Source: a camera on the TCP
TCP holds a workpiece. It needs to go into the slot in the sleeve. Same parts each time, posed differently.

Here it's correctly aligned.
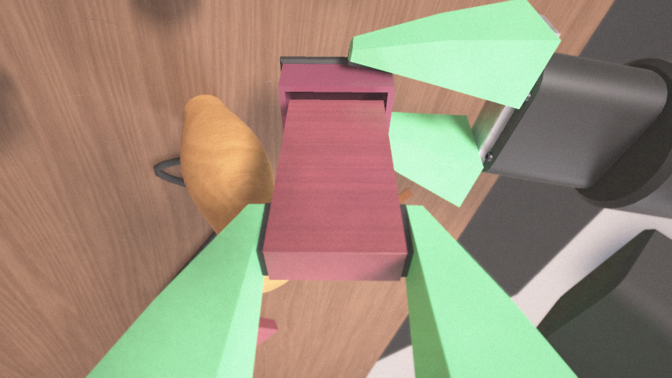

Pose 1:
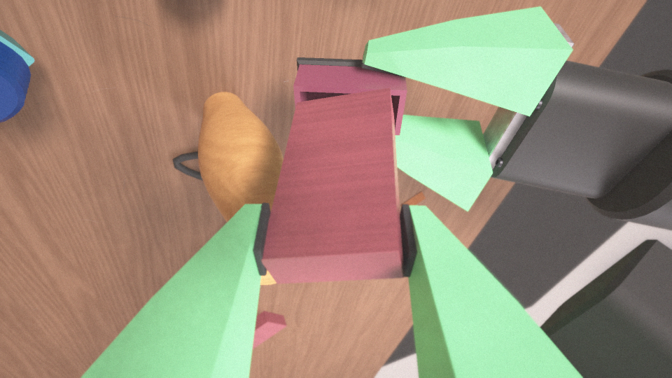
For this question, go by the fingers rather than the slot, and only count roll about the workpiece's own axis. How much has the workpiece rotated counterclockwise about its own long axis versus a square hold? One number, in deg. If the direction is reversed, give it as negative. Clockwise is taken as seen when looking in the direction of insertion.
13

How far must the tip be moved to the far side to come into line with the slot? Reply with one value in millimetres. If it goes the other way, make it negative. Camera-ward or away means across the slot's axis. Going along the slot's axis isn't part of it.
5.4
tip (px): [345, 109]
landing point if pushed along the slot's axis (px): [346, 100]

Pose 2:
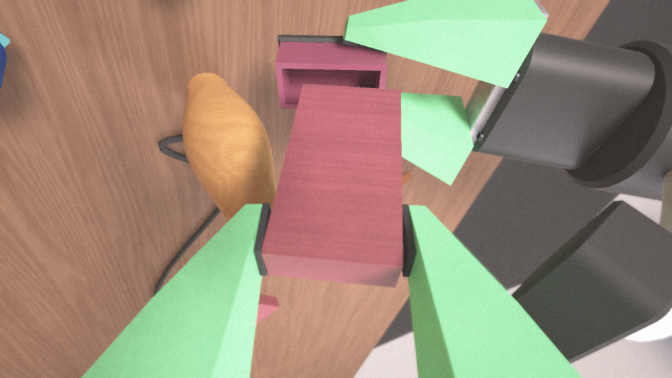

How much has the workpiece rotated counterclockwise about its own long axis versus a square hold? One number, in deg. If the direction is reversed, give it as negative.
0

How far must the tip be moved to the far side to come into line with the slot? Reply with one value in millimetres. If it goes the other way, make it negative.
4.1
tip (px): [351, 100]
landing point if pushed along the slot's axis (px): [351, 80]

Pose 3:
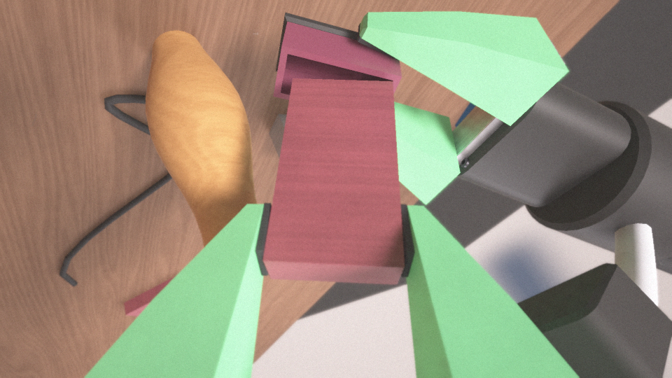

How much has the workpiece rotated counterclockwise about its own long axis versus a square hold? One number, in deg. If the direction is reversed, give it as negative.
0

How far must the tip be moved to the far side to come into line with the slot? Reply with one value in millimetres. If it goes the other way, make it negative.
-0.8
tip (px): [342, 93]
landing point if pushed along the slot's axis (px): [342, 88]

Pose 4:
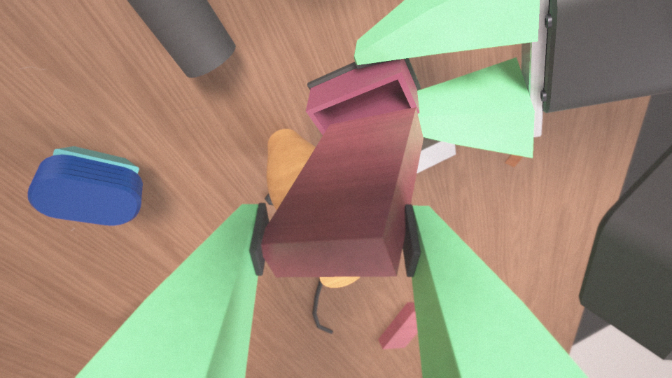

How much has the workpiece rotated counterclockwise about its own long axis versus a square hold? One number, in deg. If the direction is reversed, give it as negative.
21

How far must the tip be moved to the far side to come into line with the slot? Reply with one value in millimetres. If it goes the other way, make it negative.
2.0
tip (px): [375, 130]
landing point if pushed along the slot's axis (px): [375, 108]

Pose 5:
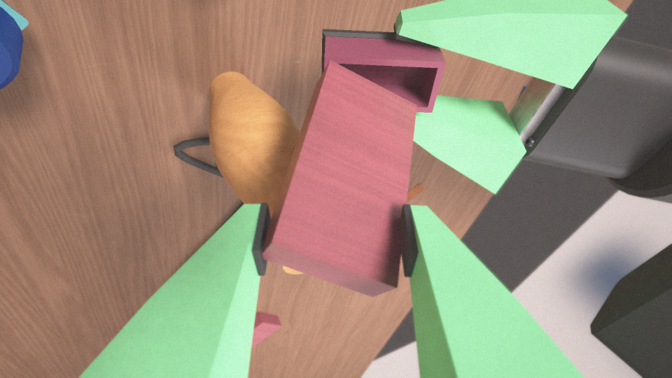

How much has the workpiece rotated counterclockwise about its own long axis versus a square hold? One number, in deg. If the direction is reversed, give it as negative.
-25

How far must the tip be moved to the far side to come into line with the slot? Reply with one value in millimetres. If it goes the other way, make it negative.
1.5
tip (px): [366, 94]
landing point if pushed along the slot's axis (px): [365, 85]
